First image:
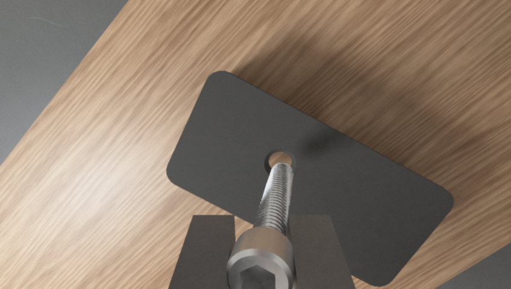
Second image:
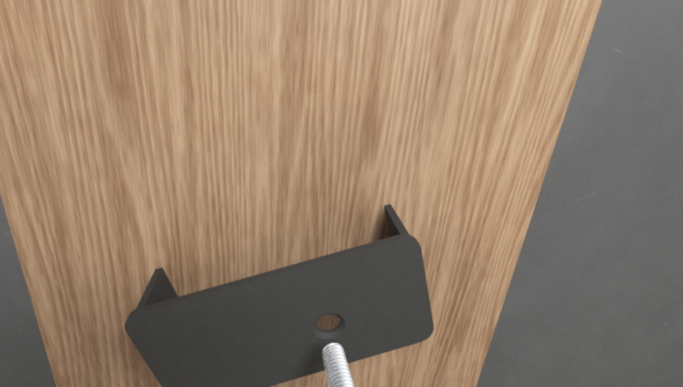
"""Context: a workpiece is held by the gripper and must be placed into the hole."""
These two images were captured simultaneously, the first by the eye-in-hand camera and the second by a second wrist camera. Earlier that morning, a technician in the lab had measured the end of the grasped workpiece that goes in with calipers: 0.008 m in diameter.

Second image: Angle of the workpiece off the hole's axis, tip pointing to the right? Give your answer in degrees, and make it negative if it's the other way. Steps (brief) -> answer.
Tip at (332, 350)
10 mm back along its center line: (338, 372)
If it were straight, that would be at (336, 374)
The difference has a component of 2.0 px to the right
At about 3.01 px/mm, that's 2.0 / 3.01 = 0.7 mm
Its back end leans asin(0.7 / 10) = 4° that way, so its tip points to the left
So: -4
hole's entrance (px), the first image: (280, 163)
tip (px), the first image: (282, 172)
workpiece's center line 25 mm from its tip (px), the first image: (275, 204)
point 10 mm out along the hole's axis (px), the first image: (280, 173)
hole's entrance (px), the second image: (329, 326)
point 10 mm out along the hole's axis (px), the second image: (332, 346)
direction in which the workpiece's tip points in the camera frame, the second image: [-0.21, -0.36, 0.91]
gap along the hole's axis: 11.0 mm
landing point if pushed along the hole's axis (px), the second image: (328, 328)
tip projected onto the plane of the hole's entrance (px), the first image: (282, 162)
